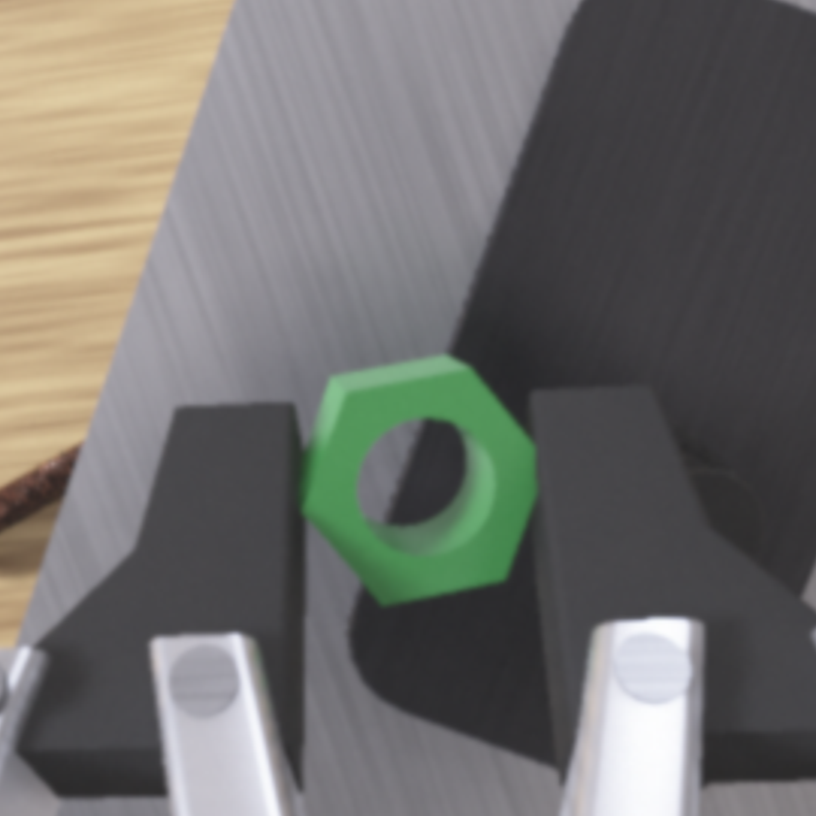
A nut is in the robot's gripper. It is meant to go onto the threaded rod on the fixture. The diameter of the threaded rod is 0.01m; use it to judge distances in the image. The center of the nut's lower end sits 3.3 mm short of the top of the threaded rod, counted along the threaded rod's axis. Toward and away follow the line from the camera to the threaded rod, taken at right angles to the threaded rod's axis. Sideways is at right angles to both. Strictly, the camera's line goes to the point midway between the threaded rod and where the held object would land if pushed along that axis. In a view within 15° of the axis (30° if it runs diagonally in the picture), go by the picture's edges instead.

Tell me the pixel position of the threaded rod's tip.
(706, 526)

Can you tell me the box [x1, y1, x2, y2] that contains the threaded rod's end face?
[647, 469, 766, 583]

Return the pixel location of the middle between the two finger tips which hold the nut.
(413, 433)

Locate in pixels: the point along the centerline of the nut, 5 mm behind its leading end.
(416, 476)

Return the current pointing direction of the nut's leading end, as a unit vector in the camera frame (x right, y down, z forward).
[-0.13, -0.07, 0.99]

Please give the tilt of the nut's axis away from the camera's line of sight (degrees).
15.8°

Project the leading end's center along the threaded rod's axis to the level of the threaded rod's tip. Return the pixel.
(404, 454)

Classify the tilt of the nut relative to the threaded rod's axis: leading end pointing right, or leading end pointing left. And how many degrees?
left, 10.0°

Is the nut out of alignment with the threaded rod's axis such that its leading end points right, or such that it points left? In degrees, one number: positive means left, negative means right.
10.0

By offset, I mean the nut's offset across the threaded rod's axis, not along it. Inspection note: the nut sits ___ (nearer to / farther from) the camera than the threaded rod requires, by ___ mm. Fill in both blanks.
Nearer to, 16.3 mm

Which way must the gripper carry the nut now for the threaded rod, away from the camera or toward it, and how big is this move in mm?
Away from the camera, 16.3 mm.

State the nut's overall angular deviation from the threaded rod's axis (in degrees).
10.6°
